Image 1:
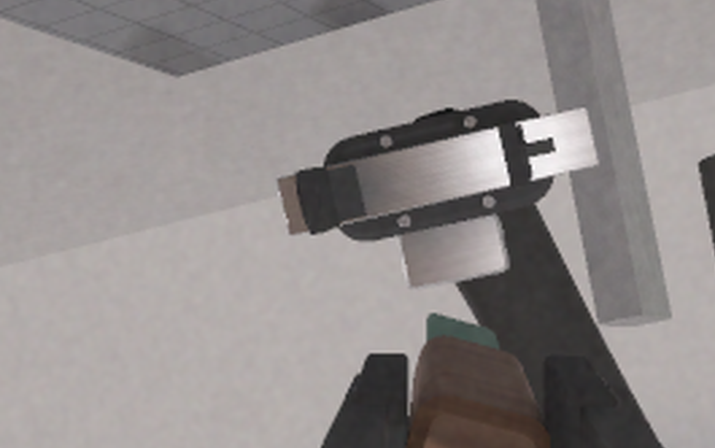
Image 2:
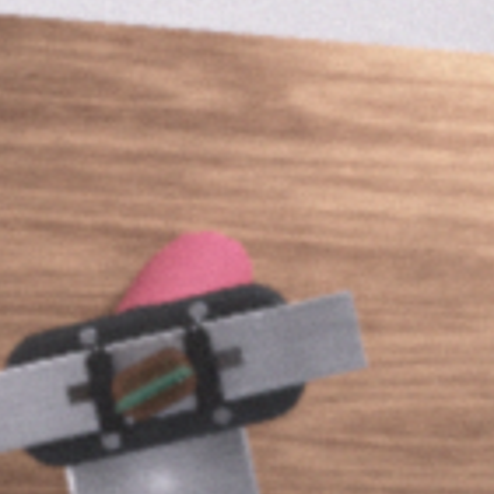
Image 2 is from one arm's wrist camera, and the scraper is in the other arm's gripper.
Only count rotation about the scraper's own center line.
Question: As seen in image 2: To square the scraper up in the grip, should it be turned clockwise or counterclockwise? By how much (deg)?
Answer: Clockwise, 15°

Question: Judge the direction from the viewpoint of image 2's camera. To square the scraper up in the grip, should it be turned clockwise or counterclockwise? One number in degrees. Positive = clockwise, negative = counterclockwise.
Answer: 15

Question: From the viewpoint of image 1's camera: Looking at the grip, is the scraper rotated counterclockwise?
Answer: No
